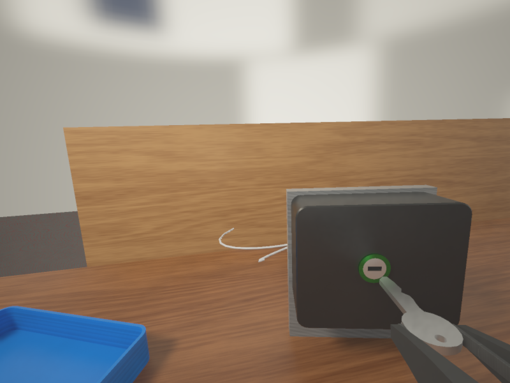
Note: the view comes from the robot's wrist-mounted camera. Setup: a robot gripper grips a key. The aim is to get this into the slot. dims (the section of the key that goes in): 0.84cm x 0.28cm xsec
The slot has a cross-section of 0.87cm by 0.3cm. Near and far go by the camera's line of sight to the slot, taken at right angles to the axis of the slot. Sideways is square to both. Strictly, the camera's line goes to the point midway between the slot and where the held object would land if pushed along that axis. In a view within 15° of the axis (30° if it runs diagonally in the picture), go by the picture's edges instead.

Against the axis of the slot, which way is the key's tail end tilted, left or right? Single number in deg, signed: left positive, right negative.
0
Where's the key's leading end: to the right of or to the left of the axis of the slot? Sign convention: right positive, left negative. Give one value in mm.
1
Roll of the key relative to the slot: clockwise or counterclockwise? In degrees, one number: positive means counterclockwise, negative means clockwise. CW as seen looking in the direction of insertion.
0
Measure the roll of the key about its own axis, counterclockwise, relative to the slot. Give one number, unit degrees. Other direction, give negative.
0
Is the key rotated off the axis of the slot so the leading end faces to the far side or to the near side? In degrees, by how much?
near side, 1°
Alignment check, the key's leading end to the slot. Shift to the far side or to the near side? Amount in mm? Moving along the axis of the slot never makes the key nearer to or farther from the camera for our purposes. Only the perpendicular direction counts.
near side, 1 mm
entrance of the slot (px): x=374, y=268
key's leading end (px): x=384, y=278
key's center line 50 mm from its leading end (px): x=445, y=348
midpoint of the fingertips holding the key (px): x=425, y=329
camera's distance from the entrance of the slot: 17.8 cm
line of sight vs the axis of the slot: 34°
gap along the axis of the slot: 12 mm
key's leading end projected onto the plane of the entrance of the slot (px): x=375, y=268
